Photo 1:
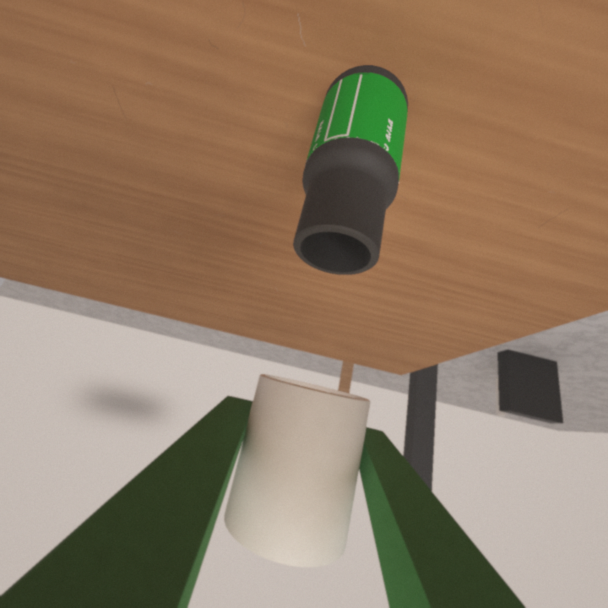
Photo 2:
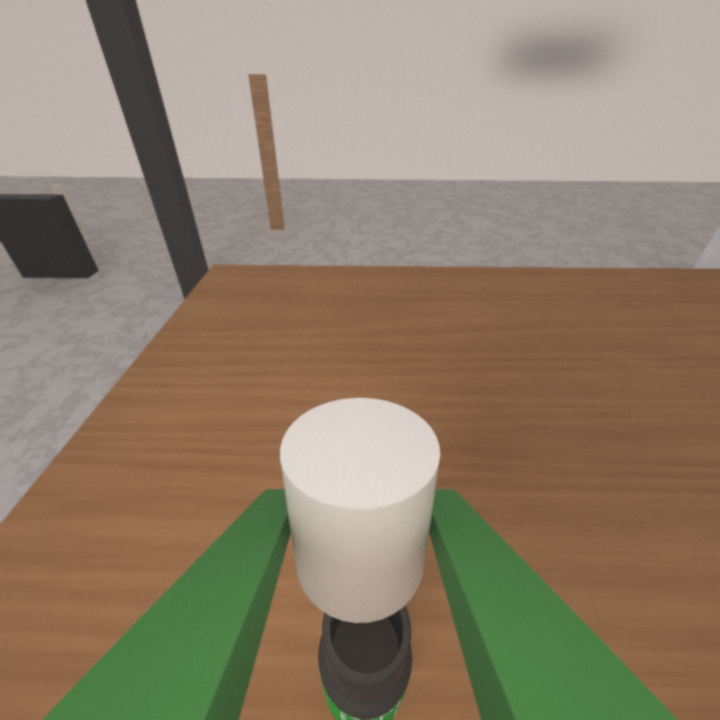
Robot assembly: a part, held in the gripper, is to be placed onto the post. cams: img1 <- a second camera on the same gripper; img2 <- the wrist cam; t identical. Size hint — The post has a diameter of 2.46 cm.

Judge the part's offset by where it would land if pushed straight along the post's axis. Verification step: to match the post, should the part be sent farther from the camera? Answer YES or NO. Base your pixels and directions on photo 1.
NO
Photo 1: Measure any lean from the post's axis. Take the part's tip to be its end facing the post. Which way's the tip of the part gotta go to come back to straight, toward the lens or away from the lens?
Away
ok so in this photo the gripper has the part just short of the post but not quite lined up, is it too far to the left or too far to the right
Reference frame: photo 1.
too far to the right
